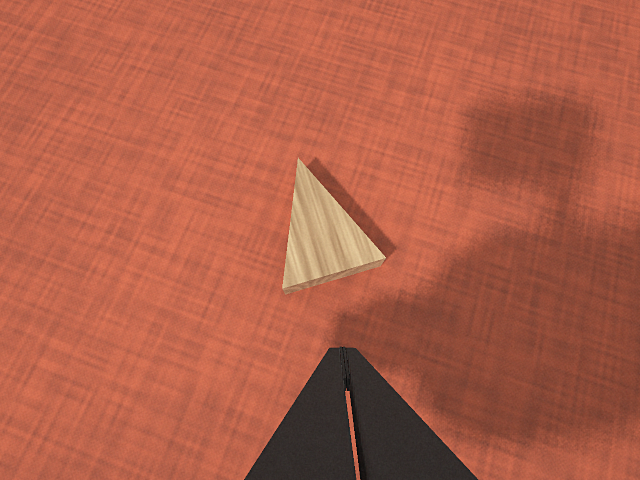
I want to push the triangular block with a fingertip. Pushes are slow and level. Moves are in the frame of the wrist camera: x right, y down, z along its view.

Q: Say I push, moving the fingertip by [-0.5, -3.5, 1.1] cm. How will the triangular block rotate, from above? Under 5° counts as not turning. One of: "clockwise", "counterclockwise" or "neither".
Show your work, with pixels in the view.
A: The push goes from [342, 351] to [329, 261].
In the view, it goes mostly up.
The center of mass is at [321, 237].
The push's line passes through the center of mass.
Pushing up, through the center of mass, slides it with almost no turn.
Answer: neither

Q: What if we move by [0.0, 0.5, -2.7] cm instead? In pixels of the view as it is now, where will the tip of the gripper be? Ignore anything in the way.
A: [347, 390]

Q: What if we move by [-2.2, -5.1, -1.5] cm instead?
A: [282, 219]

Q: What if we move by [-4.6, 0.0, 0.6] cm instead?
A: [228, 347]

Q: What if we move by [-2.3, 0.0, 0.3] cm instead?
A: [285, 349]

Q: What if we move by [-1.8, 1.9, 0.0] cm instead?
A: [295, 399]

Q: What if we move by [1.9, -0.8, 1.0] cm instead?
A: [387, 325]

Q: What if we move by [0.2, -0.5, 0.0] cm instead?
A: [346, 340]
